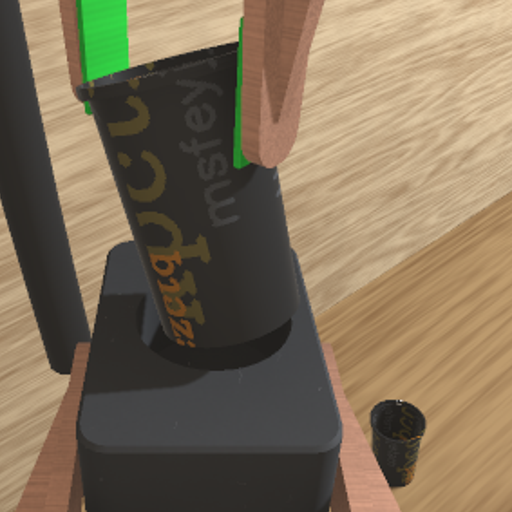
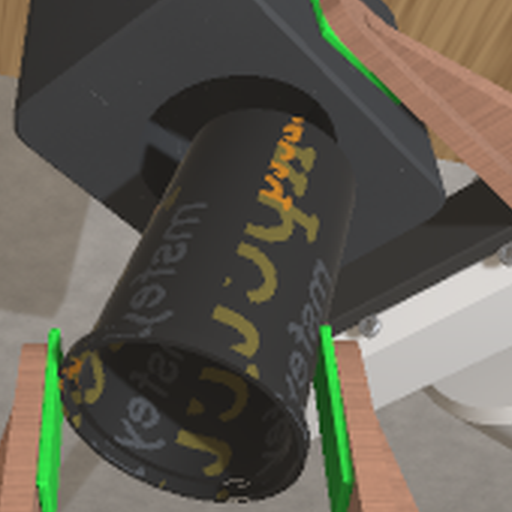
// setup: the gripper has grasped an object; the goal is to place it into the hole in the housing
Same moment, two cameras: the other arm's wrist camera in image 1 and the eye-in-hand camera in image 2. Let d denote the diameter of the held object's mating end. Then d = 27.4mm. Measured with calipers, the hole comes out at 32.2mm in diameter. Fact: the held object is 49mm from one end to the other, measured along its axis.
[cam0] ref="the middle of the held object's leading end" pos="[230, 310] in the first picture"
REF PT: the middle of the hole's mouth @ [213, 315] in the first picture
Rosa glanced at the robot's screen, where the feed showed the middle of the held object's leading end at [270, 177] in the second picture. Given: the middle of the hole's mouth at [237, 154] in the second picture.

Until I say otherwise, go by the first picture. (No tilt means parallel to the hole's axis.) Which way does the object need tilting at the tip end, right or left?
Left
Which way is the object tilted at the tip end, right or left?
Right
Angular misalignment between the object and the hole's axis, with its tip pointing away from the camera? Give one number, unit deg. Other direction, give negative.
-12
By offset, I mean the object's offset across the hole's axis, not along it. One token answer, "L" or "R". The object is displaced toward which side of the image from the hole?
R
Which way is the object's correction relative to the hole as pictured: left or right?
Left
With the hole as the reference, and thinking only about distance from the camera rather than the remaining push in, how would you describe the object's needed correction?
Further from the camera
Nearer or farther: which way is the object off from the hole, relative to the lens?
Nearer
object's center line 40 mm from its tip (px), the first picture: [181, 113]
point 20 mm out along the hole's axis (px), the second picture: [245, 244]
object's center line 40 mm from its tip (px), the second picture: [197, 371]
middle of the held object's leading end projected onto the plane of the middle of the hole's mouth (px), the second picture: [268, 158]
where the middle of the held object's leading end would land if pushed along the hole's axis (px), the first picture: [229, 328]
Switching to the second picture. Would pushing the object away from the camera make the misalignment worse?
Yes
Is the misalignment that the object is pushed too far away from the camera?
Yes
